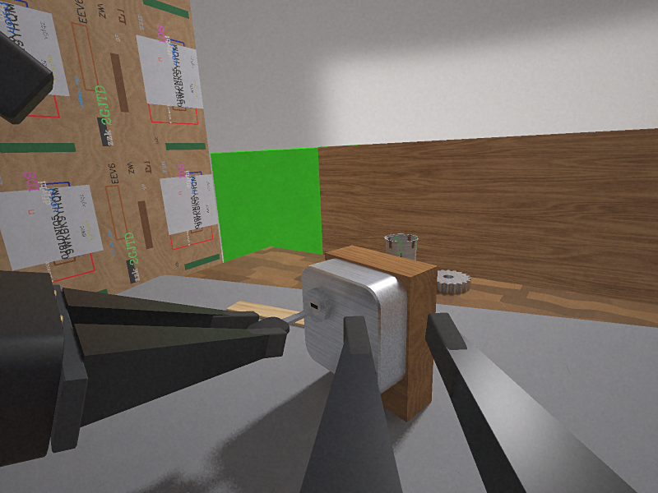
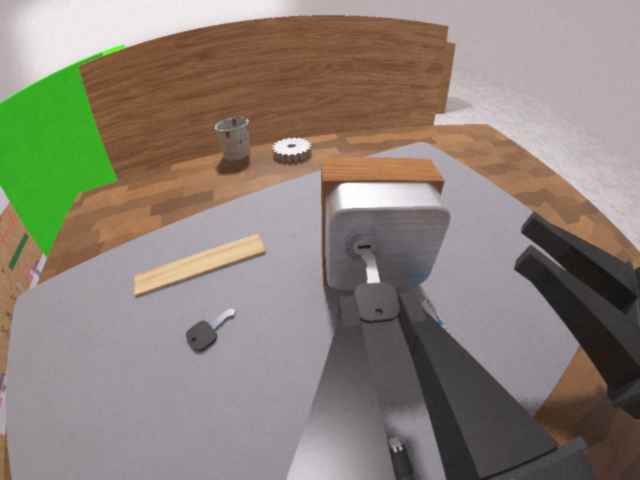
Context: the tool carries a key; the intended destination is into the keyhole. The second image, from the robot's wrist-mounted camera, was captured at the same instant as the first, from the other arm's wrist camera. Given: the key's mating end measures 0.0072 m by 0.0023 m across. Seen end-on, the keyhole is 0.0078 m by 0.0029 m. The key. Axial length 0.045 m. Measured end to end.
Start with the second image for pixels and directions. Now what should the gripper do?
Tilt the key's tail end 3° closer to the camera, pivoting on its tip. Shift the key 0.7 mm left and 1.3 mm closer to the camera. Then push it straight in.

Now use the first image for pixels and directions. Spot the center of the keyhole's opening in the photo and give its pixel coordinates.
(314, 306)

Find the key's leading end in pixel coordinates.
(311, 309)

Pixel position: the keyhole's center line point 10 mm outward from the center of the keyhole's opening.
(302, 310)

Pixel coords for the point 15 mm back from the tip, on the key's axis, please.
(293, 317)

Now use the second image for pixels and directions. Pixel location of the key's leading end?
(366, 251)

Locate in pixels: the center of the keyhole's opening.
(364, 246)

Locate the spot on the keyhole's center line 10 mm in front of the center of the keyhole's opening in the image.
(366, 259)

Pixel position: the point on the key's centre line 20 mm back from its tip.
(372, 280)

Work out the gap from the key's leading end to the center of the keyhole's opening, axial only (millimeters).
3.0

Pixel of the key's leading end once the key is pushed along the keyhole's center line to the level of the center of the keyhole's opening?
(365, 248)

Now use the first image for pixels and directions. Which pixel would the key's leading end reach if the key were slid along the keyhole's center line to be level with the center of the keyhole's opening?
(315, 308)

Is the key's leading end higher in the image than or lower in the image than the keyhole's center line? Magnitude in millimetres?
1.5 mm lower

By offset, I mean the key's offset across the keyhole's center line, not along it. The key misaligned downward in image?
Yes
